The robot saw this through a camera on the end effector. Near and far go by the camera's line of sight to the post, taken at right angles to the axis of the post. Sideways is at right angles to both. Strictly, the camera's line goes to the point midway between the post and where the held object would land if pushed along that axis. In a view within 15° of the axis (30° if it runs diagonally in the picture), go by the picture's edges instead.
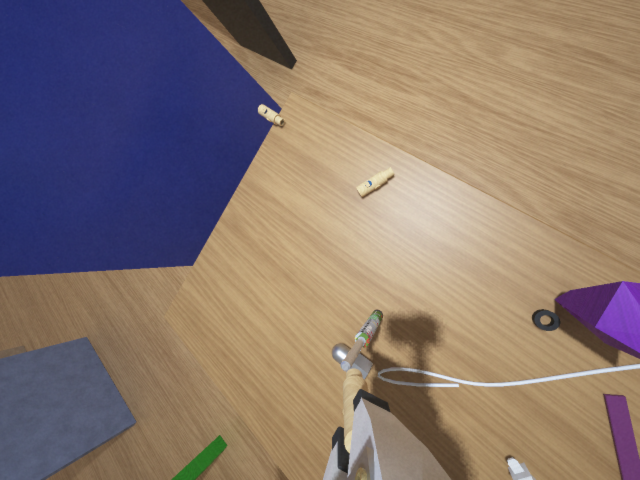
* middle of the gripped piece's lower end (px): (354,375)
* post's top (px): (344,367)
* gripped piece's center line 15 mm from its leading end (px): (355,390)
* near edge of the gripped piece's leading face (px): (357,369)
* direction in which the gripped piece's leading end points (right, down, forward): [0.07, -0.09, 0.99]
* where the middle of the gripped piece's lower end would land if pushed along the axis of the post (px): (354,374)
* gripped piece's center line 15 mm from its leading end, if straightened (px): (348,386)
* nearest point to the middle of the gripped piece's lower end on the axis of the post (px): (344,368)

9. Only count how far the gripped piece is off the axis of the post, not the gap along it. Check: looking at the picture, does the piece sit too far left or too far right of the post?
Too far right

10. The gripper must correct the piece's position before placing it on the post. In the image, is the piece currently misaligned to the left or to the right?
To the right

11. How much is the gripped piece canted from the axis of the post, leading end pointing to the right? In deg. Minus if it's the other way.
-20

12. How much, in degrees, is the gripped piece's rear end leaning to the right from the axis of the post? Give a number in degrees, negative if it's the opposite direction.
20
